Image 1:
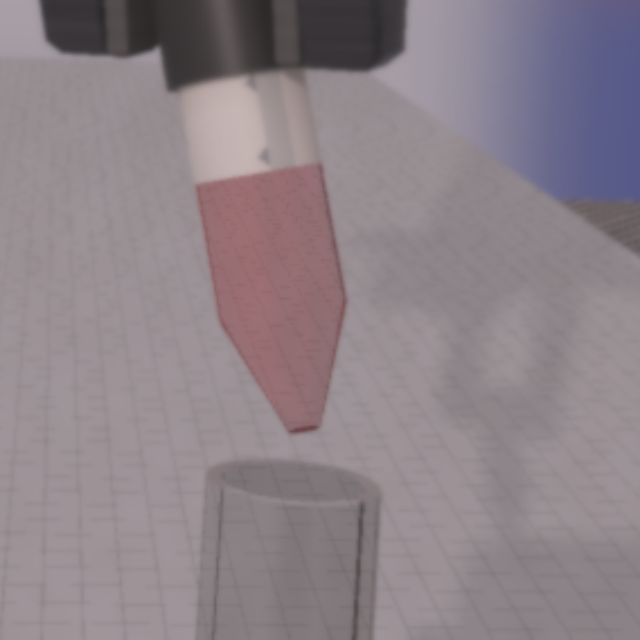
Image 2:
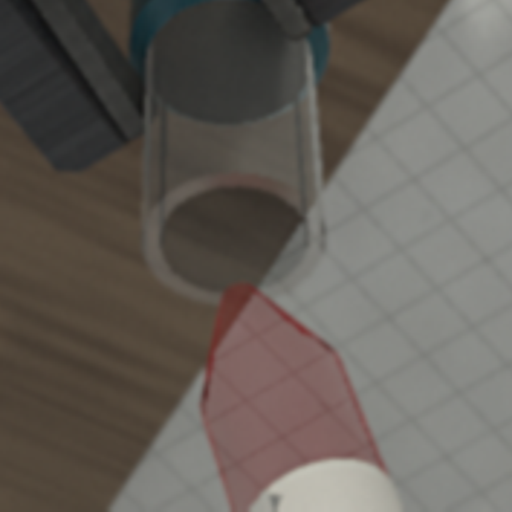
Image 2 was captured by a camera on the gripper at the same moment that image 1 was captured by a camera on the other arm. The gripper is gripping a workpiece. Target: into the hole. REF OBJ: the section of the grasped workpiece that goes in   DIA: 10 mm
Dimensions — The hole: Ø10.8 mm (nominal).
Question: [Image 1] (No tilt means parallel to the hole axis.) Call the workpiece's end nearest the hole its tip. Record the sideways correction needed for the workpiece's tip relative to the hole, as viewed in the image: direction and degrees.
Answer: Left, 13.8°
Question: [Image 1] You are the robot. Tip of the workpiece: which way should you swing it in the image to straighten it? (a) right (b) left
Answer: b
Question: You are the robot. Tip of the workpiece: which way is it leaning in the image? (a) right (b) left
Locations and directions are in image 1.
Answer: a
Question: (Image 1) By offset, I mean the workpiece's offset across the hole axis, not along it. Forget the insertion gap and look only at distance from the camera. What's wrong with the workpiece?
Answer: Too far from the camera.
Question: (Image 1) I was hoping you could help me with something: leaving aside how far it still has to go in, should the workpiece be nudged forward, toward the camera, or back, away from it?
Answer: forward
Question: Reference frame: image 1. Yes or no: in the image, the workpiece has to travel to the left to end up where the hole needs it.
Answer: Yes
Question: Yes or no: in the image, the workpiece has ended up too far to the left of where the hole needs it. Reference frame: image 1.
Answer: No
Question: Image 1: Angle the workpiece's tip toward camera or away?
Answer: away
